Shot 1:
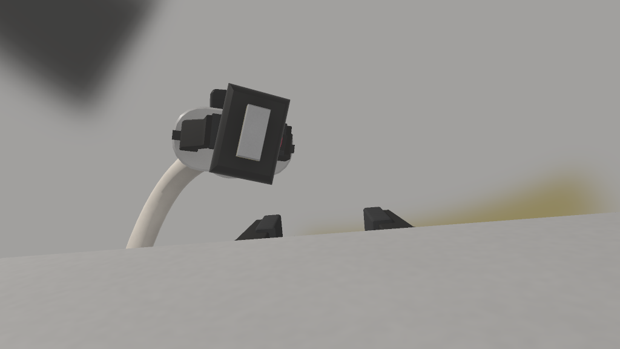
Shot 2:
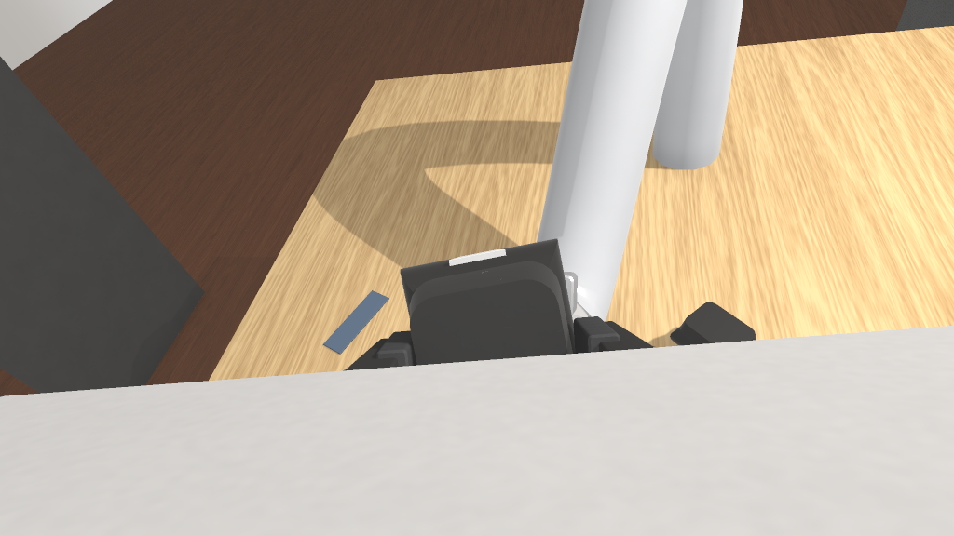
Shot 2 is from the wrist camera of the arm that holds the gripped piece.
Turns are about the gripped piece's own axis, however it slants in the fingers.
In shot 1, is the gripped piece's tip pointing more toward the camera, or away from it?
Toward

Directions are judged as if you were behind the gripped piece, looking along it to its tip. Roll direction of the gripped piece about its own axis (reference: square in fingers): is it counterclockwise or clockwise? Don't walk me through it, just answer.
Counterclockwise
